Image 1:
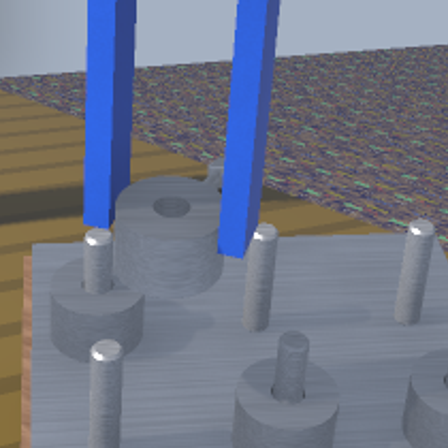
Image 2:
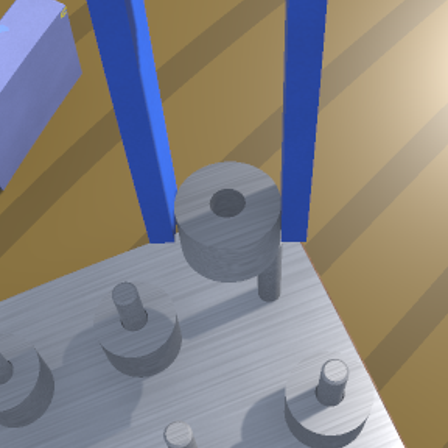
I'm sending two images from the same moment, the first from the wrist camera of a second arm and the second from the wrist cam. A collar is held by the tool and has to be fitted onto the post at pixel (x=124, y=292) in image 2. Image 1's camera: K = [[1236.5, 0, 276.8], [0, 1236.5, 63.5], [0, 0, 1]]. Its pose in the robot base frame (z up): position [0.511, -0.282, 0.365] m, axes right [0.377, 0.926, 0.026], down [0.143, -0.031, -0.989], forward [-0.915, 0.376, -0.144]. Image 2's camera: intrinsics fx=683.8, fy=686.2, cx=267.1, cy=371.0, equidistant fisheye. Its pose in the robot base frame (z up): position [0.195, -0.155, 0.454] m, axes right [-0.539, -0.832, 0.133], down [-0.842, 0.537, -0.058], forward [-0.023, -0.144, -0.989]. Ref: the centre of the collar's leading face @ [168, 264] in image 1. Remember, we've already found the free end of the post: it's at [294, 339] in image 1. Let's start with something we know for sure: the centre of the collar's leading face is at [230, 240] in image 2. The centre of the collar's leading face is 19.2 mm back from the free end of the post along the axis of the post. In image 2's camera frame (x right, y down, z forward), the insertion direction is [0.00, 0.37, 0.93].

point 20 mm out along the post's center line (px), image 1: [302, 276]
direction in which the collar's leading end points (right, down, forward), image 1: [-0.09, 0.88, 0.47]
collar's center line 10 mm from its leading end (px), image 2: [228, 219]
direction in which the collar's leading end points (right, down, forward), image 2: [0.00, 0.37, 0.93]
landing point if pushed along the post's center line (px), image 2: [233, 274]
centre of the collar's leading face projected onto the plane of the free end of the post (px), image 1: [164, 325]
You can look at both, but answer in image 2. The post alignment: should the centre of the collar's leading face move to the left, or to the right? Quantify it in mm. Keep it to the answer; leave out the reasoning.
left, 33.3 mm
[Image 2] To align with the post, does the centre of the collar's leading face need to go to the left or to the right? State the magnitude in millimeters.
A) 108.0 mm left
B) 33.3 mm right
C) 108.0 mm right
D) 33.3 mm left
D
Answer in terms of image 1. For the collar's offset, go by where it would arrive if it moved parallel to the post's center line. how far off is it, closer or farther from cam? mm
farther, 1.2 mm
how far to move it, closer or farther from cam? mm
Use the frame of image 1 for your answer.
closer, 1.2 mm
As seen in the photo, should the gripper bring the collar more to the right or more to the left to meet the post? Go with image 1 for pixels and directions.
It should bring it more to the right.
